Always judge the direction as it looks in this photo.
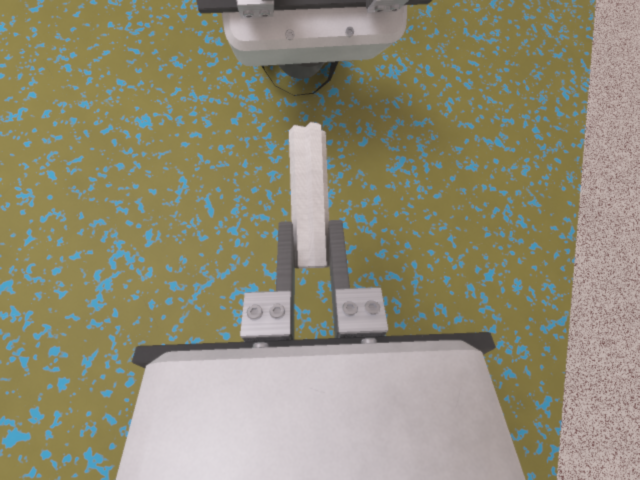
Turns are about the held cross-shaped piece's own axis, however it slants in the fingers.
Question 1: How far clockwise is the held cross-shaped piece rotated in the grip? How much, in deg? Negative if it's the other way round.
27
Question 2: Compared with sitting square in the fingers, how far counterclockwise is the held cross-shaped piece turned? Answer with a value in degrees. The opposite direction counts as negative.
-27
